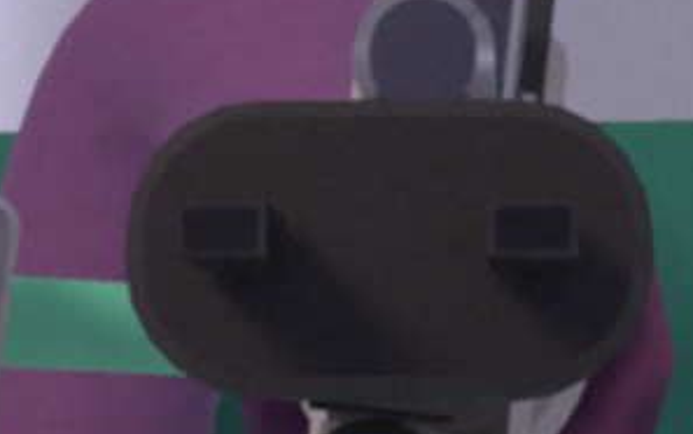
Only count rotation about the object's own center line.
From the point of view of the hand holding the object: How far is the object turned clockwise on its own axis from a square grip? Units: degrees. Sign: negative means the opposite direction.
+6.6
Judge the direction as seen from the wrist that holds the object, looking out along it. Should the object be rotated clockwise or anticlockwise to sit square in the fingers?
anticlockwise
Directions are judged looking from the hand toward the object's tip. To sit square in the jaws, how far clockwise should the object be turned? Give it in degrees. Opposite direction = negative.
-6.6
